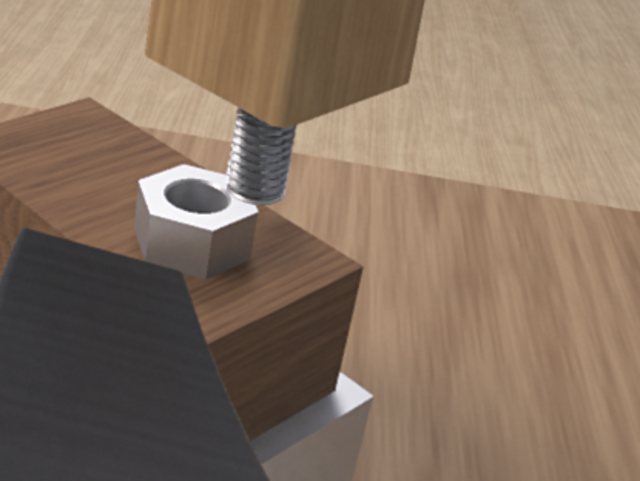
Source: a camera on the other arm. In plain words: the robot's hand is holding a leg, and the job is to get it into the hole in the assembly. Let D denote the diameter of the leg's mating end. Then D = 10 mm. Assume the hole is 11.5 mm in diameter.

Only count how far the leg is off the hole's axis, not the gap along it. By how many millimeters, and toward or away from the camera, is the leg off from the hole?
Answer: 12.5 mm toward the camera.

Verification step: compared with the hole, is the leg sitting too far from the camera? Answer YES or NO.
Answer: NO

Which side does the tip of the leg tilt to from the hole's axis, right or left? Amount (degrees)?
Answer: 0.0 deg
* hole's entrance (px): (197, 195)
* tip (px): (255, 190)
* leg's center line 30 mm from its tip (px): (281, 24)
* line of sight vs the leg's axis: 59.2 deg
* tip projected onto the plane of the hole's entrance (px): (246, 241)
